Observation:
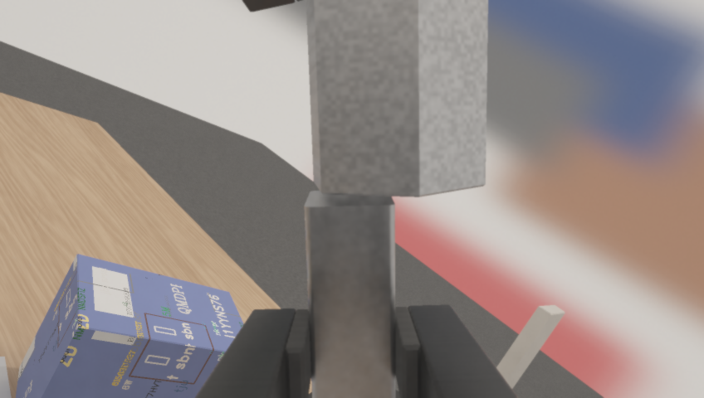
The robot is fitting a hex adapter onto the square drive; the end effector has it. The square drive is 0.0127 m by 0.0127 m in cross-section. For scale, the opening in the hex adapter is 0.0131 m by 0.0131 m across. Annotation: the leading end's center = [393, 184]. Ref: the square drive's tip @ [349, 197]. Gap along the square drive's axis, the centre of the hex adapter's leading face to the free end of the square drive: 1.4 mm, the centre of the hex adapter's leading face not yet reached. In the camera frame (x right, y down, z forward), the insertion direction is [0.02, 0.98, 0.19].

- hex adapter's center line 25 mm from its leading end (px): [391, 16]
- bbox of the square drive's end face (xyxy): [303, 189, 395, 207]
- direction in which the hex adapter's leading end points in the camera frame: [0.03, 0.99, 0.16]
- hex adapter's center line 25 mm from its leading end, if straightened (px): [393, 15]
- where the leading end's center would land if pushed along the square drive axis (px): [393, 193]
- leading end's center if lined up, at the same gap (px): [349, 188]

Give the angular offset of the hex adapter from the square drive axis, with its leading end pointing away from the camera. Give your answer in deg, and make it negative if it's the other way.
-2

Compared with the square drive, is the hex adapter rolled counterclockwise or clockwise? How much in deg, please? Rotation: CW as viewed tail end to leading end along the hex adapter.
counterclockwise, 8 degrees

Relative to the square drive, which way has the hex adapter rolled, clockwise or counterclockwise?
counterclockwise

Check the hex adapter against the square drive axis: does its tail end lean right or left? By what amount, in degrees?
left, 1 degree

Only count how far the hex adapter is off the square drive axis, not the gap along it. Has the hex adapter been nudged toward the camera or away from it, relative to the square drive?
Away from it

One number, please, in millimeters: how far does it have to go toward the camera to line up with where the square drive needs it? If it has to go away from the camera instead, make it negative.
+2.8 mm
